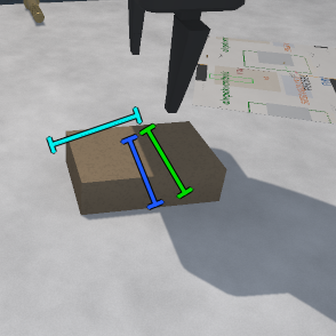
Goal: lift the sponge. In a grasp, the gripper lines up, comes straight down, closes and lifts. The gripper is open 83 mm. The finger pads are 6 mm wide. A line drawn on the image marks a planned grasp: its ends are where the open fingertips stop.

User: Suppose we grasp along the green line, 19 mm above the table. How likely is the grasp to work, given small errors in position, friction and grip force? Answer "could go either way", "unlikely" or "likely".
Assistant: likely
